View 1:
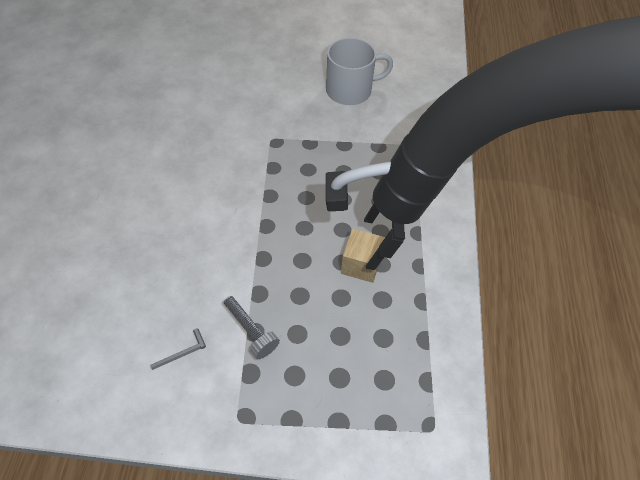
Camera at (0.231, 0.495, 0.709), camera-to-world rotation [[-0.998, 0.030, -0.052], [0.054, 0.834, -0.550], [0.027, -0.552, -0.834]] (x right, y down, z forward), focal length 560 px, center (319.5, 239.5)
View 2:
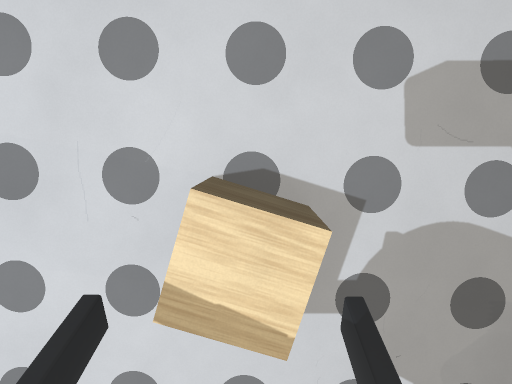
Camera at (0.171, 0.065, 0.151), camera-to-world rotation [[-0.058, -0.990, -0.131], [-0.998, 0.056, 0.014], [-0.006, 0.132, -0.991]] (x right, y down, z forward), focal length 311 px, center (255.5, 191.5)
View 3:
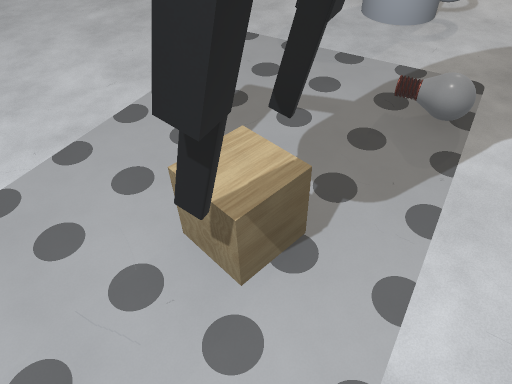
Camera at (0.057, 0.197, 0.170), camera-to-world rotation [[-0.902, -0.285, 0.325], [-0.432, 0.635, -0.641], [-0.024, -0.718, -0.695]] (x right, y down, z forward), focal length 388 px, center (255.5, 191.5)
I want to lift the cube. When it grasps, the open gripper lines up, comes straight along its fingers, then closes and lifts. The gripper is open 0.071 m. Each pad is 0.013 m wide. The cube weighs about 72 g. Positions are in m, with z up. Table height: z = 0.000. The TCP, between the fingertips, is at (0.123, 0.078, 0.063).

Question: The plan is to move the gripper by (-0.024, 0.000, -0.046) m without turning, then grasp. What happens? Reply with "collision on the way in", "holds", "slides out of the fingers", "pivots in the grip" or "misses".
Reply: slides out of the fingers
